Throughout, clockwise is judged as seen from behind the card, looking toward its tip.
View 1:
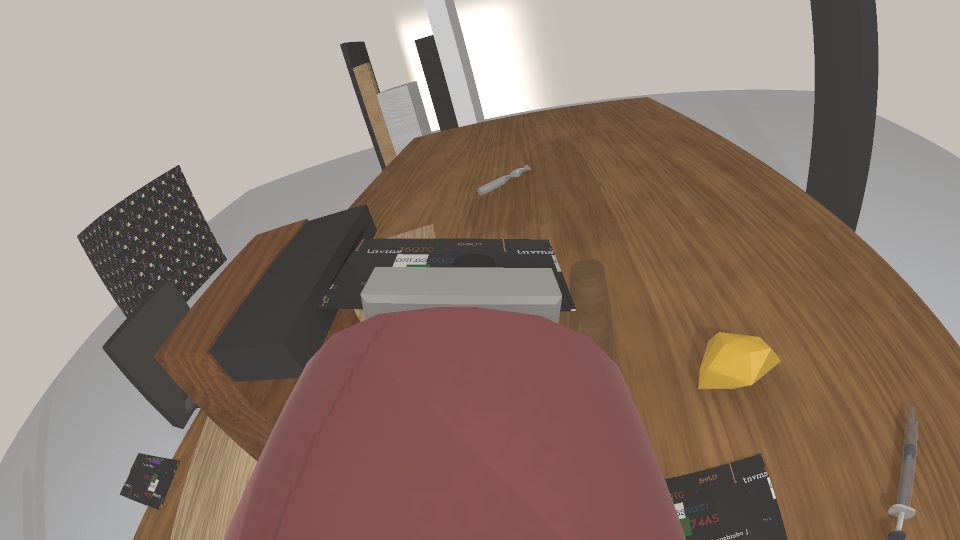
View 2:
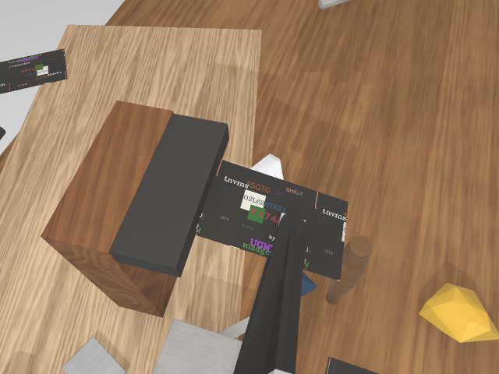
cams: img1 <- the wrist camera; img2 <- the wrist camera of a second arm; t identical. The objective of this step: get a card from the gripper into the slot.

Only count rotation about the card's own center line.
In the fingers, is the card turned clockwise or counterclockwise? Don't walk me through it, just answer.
Counterclockwise
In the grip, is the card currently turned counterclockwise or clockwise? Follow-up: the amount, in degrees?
2° counterclockwise
